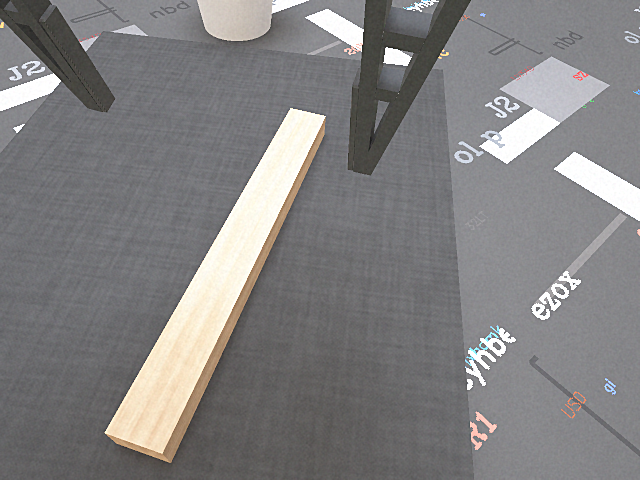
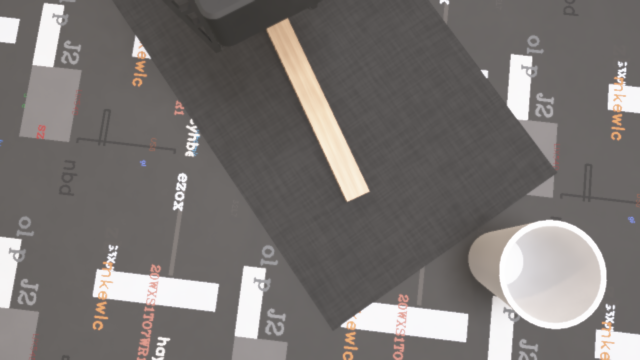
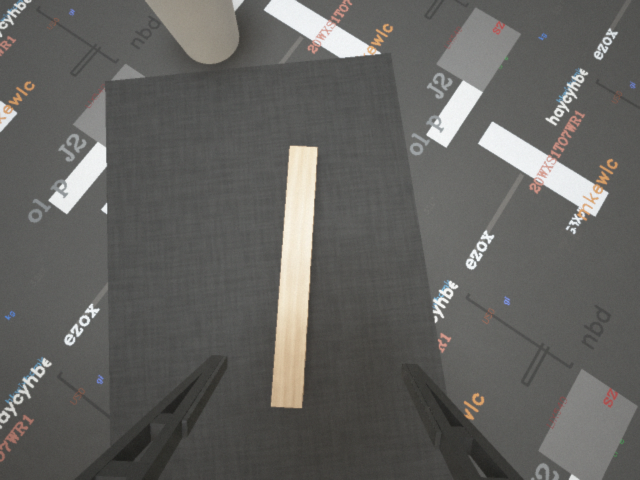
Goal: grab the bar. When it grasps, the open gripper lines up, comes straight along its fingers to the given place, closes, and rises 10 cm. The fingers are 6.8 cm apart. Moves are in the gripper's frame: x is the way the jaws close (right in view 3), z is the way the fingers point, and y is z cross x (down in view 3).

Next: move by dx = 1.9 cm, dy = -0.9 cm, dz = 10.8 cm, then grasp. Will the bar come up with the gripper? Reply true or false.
false

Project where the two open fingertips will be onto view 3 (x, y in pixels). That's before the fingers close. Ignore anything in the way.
(300, 269) and (384, 273)

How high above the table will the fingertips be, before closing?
0.5 cm
